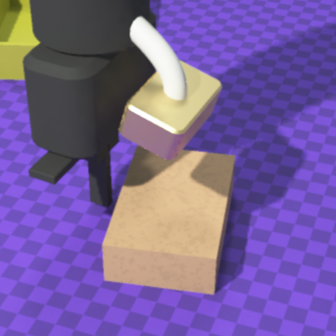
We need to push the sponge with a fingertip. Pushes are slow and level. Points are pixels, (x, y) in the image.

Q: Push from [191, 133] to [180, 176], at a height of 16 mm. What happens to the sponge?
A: It slides along with almost no turn.

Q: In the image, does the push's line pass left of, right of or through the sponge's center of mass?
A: Through it

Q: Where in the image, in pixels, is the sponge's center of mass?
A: [172, 215]

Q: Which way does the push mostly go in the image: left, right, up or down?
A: down
